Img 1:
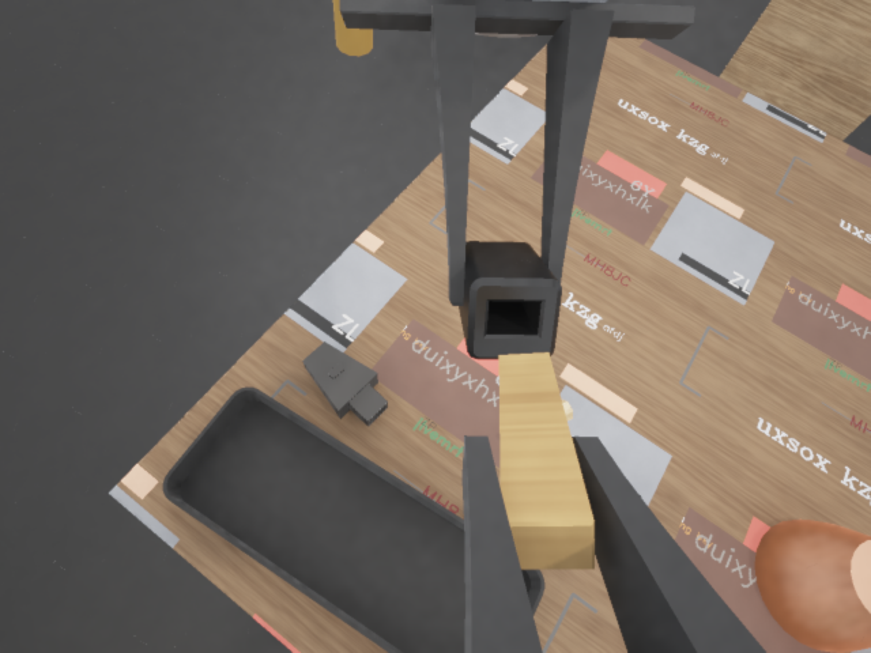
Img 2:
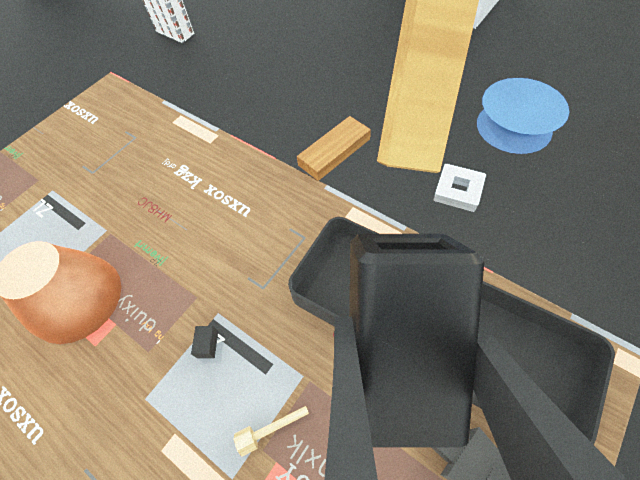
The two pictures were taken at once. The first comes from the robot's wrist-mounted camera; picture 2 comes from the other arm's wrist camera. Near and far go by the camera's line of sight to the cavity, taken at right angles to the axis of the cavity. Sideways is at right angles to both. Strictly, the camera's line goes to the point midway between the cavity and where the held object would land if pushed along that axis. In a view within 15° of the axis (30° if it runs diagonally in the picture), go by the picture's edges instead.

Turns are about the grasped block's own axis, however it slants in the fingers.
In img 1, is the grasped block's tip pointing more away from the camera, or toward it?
away
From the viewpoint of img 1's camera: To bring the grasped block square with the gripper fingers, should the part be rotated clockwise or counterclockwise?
clockwise
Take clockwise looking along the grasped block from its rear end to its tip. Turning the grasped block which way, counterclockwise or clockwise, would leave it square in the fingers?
clockwise
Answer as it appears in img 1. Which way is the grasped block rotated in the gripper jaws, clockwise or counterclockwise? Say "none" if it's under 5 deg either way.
counterclockwise
